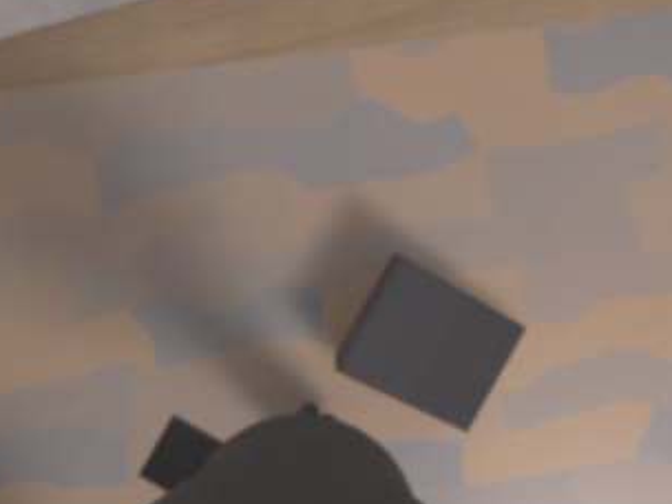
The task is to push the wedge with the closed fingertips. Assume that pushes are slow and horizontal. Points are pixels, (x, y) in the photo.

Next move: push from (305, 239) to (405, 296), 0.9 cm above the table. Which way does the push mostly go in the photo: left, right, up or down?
right

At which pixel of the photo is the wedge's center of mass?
(414, 334)

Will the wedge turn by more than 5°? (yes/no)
yes
